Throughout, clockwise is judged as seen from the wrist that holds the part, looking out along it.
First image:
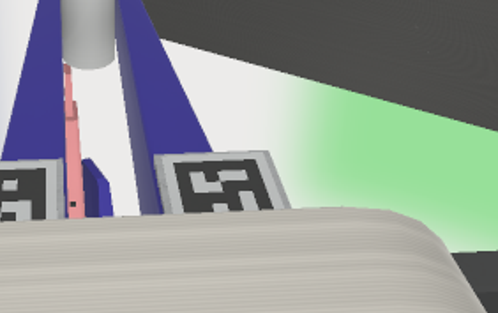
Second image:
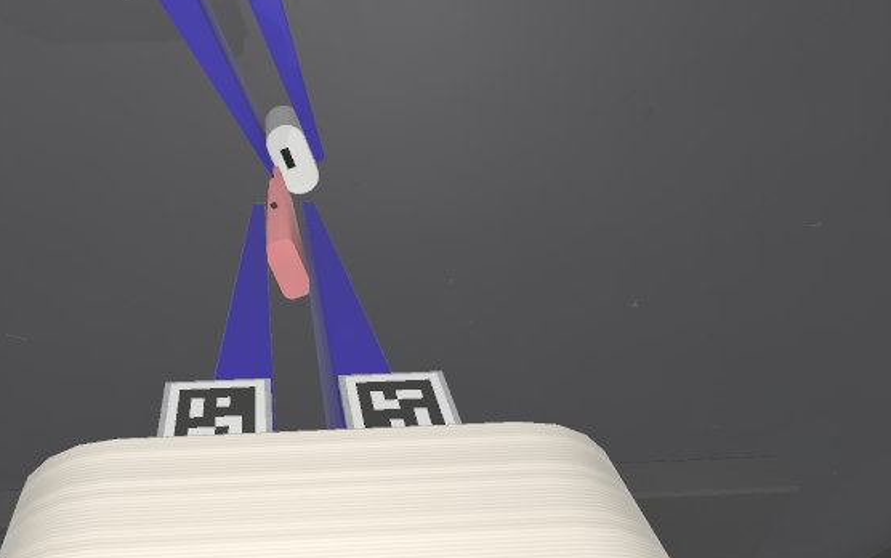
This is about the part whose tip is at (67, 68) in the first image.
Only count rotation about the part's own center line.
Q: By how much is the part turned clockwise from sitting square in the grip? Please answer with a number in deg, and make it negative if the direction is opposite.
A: -20
